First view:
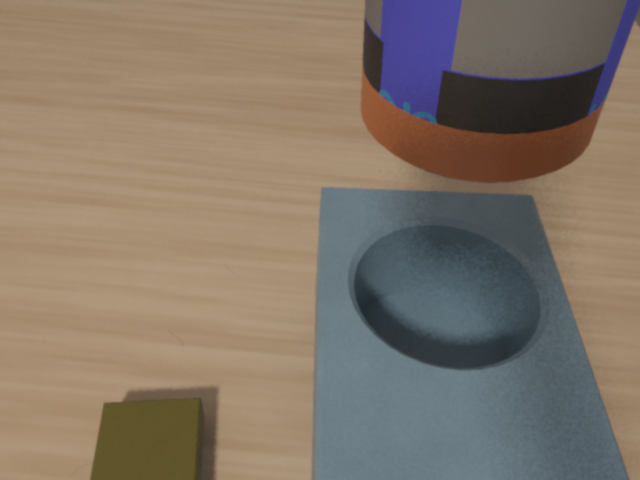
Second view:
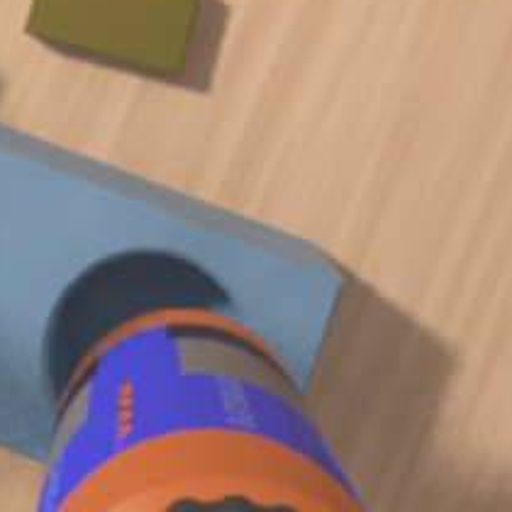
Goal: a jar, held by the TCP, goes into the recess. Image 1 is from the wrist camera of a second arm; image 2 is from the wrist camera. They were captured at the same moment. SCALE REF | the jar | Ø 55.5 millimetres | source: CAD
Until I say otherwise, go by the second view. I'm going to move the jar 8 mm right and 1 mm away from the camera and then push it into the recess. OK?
No. That move goes the wrong way. Tilt the jar's tail end 2° away from the camera, pivoting on its leading end. Move the jar 8 mm left and 1 mm away from the camera. Then guide it straight in.
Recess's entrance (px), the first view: (447, 285)
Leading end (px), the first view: (472, 116)
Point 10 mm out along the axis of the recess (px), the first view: (453, 262)
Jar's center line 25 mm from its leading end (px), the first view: (491, 18)
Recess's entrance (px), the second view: (148, 359)
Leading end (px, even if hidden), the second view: (180, 439)
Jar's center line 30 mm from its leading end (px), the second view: (189, 498)
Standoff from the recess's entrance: 55 mm
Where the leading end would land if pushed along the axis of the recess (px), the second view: (175, 356)
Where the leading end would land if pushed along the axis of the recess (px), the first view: (434, 267)
